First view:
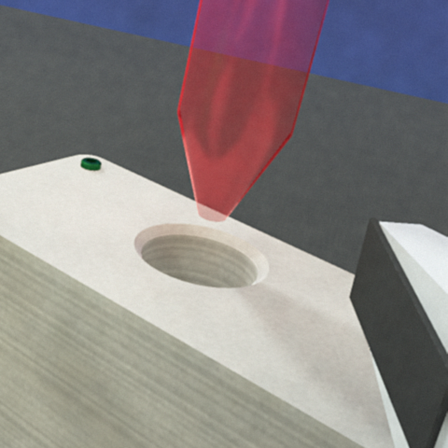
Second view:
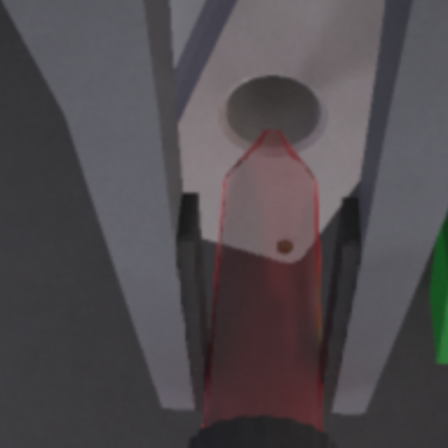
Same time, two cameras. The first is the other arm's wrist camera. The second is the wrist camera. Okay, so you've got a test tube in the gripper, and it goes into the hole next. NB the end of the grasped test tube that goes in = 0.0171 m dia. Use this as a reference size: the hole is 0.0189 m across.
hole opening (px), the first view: (201, 253)
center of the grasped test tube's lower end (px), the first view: (211, 215)
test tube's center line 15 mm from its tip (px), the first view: (234, 124)
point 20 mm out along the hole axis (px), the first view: (229, 134)
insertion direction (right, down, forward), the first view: [-0.14, 0.87, 0.47]
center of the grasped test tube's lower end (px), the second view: (272, 136)
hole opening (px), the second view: (273, 117)
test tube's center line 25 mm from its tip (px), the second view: (269, 227)
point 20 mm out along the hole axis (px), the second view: (270, 183)
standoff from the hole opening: 6.7 mm
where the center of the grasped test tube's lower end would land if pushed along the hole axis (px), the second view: (273, 115)
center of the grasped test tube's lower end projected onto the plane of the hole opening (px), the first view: (202, 254)
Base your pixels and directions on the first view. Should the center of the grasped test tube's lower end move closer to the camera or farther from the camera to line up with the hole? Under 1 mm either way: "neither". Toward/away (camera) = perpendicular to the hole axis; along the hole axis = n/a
neither
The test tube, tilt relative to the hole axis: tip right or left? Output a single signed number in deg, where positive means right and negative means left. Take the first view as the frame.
0
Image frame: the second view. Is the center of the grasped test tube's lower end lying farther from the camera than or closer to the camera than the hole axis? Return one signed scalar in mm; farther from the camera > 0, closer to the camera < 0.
-0.3
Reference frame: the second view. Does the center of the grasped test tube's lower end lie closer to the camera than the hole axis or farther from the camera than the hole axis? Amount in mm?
0.3 mm closer
